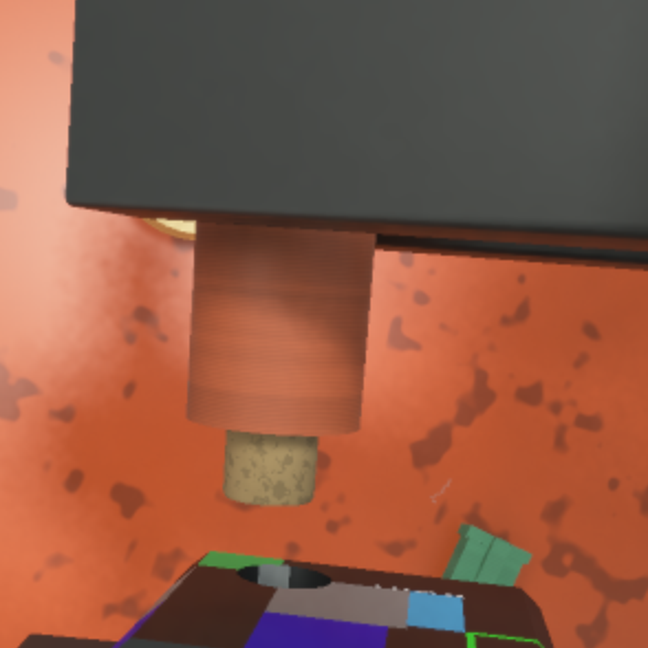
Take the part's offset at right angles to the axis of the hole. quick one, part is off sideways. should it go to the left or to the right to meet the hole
to the right
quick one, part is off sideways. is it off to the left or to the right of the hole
to the left
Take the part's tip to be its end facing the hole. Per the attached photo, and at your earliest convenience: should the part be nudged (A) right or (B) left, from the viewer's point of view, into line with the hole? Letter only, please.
A
